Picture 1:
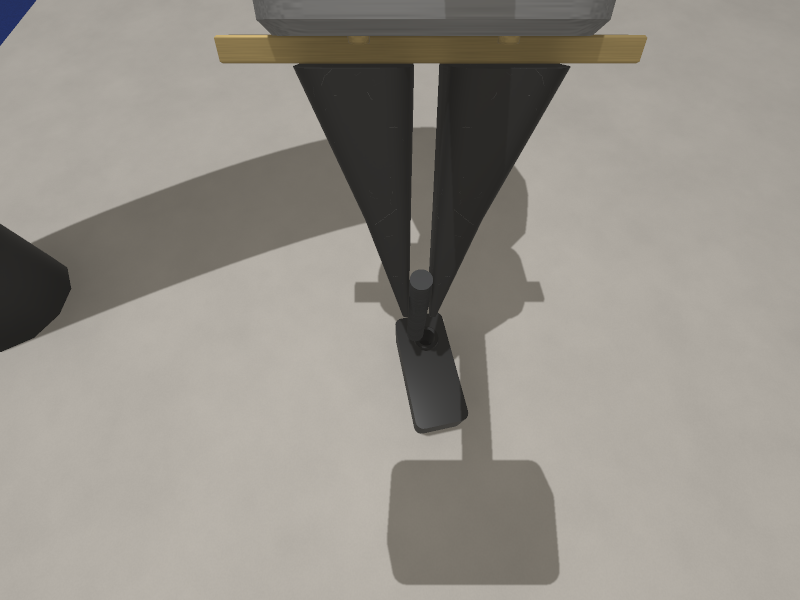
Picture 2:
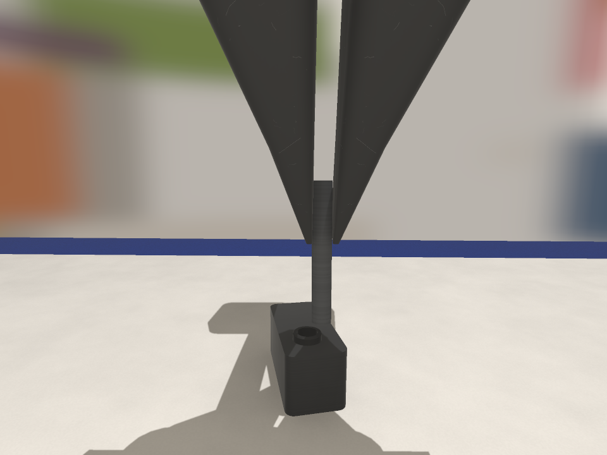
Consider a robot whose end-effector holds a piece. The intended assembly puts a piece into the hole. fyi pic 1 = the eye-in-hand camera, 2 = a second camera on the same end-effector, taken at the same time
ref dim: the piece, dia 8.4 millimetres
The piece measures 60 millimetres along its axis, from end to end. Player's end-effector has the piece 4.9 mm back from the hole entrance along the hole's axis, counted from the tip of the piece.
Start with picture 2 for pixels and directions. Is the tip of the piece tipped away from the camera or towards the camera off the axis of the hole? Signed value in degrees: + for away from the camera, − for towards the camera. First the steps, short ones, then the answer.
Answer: If it were straight, the piece would be seen about 66° from end-on
It's seen about 68° from end-on
Its top leans 68 - 66 = 2° away from the camera, so its tip points towards the camera
So: -2
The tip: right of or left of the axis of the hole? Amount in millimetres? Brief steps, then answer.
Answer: Tip at (321, 321), hole at (307, 332)
Gap along the axis ≈ 4.9 mm
Pushed straight in, it lands at (321, 332)
Its miss has a component of 13.9 px right
Scale that way ≈ 2.32 px/mm
Offset = 13.9 / 2.32 = 6.0 mm
So: 6.0 mm right
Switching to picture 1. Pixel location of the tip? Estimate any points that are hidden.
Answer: (415, 333)
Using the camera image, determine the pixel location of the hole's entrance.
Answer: (426, 337)
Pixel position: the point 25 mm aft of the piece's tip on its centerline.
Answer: (417, 315)
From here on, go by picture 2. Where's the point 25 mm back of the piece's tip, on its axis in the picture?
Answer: (321, 264)
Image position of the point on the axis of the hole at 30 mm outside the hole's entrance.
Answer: (307, 264)
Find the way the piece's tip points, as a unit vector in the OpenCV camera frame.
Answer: [0.00, 0.99, 0.13]
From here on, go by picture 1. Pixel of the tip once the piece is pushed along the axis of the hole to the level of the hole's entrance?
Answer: (414, 336)
